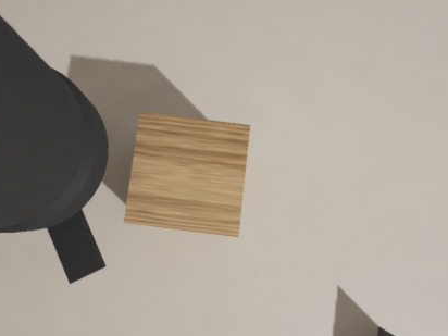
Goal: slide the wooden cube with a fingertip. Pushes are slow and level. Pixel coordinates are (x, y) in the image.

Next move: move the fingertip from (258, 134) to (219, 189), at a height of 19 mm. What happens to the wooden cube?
It slides, and turns clockwise by about 20° (seen from above).
